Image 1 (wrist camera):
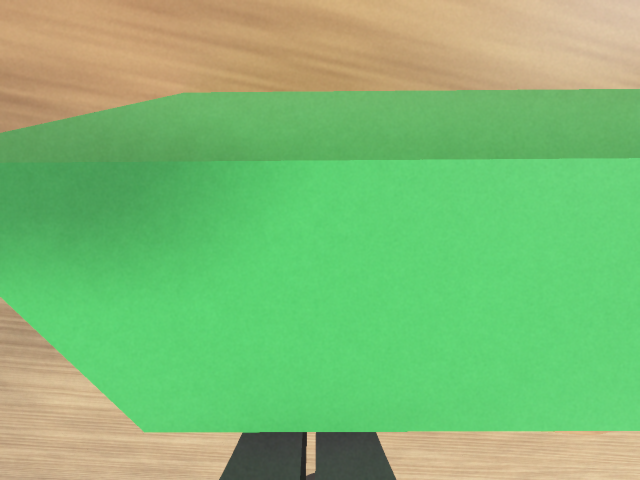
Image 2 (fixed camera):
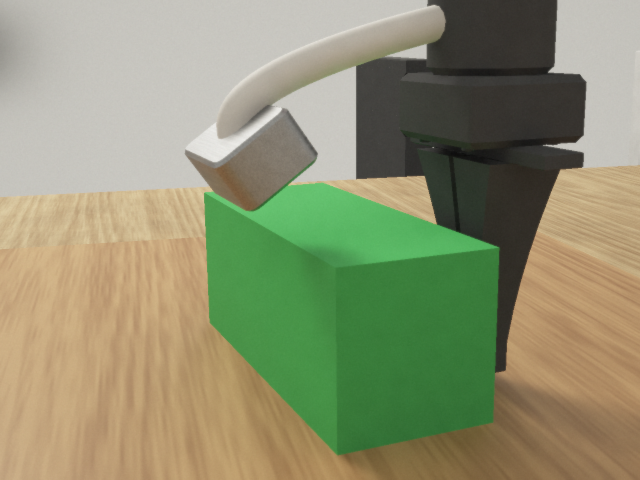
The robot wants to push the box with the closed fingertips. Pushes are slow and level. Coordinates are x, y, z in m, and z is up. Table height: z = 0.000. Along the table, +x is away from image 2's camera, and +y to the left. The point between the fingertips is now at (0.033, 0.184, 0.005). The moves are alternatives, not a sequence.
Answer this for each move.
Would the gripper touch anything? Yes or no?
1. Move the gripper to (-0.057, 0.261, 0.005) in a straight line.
Yes
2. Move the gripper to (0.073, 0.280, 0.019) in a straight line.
Yes
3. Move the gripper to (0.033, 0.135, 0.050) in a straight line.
No
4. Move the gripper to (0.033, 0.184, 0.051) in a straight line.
No
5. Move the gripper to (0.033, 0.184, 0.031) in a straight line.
No
